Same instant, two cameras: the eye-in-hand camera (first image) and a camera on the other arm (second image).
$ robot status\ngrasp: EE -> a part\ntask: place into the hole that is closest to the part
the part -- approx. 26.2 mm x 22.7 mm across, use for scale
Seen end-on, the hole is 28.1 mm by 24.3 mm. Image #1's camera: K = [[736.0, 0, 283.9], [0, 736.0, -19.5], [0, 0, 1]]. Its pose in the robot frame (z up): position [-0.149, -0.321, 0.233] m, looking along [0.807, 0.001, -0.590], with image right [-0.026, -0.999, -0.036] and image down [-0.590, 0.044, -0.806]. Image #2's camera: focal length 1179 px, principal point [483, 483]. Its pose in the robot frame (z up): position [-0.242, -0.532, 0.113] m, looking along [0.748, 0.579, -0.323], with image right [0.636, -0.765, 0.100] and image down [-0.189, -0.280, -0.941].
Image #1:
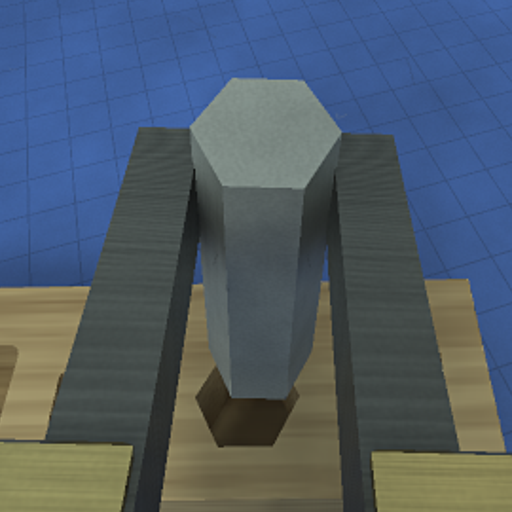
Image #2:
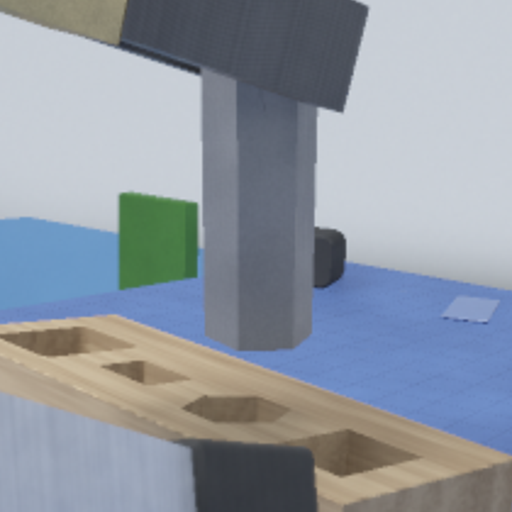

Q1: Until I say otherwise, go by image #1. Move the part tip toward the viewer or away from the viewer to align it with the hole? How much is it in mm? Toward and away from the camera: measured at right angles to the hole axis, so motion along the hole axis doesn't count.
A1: toward, 1.6 mm
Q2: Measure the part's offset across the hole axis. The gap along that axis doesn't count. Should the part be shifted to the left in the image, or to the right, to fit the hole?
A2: It should be shifted to the left.
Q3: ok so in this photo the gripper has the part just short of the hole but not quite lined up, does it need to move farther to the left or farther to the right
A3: farther to the left
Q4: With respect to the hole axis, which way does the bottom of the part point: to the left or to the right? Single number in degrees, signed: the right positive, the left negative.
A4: -3.0
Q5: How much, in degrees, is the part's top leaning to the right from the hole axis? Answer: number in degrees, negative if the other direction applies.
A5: 3.0
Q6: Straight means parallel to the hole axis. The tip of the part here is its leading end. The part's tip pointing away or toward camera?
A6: away
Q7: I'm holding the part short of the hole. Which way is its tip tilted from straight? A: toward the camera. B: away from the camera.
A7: B
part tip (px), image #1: [260, 349]
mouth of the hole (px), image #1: [247, 396]
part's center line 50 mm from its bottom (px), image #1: [262, 250]
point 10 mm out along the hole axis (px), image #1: [244, 378]
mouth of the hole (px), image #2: [237, 408]
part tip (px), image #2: [258, 335]
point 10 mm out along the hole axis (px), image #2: [238, 370]
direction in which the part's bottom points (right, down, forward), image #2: [-0.09, 0.90, 0.43]
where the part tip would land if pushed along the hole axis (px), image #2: [255, 412]
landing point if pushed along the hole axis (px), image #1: [264, 387]
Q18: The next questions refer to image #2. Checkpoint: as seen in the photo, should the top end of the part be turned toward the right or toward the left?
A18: right
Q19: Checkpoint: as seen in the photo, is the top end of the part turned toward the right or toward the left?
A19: left
